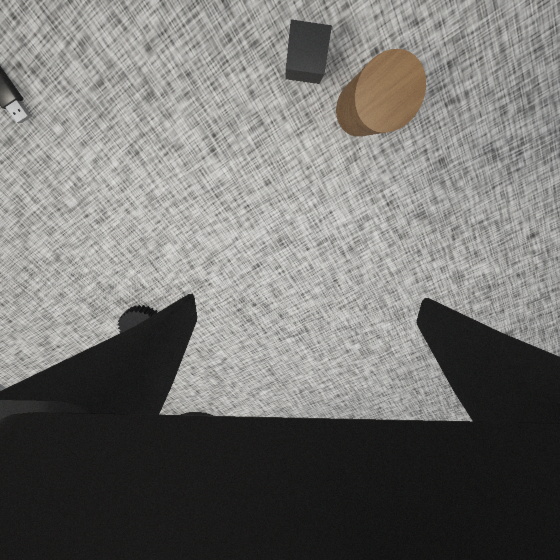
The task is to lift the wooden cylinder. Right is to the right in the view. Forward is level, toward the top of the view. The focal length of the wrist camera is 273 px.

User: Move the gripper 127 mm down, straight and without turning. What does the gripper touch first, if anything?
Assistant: Nothing
